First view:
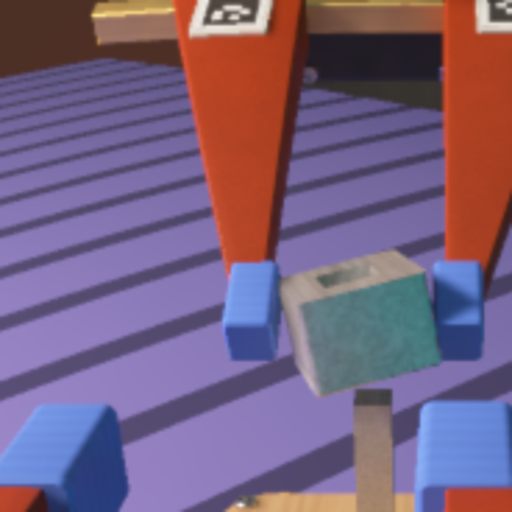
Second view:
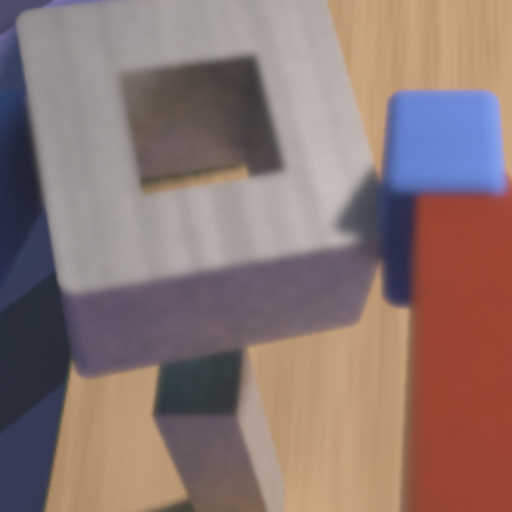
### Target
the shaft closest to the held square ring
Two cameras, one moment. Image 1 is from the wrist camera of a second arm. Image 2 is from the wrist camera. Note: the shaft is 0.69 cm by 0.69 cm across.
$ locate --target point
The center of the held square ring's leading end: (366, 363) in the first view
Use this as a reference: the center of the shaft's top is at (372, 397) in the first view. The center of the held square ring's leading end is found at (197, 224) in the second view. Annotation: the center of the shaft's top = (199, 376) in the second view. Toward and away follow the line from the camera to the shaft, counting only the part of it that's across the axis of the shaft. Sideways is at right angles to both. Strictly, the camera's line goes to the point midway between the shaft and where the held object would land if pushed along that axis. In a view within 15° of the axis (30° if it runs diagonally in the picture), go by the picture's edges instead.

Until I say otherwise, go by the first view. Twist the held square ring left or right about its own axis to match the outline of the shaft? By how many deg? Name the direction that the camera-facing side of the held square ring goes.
Left, 17°

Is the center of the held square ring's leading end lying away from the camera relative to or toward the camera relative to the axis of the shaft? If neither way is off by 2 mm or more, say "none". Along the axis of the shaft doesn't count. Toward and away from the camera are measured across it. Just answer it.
Toward

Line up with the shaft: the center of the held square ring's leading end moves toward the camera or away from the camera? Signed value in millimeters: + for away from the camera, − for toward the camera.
8.0

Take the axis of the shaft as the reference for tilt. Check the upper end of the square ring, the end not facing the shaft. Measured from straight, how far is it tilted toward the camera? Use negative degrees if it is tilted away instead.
-6°

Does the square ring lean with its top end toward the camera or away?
away

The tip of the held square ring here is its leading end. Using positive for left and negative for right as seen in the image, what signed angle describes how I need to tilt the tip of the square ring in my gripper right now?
10°

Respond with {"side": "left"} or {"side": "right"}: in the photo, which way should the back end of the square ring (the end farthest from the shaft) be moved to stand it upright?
{"side": "right"}

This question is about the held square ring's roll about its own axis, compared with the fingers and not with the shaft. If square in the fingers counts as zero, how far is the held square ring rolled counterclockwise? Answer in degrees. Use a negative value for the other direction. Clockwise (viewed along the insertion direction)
16
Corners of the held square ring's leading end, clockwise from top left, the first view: (295, 363), (409, 332), (444, 364), (317, 399)
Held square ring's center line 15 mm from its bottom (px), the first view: (348, 280)
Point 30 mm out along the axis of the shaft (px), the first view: (370, 239)
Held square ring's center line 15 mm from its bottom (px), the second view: (201, 128)
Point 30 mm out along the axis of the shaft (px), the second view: (124, 166)
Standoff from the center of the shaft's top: 10.4 mm
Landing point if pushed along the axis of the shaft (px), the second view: (216, 290)
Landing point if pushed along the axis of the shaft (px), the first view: (367, 417)
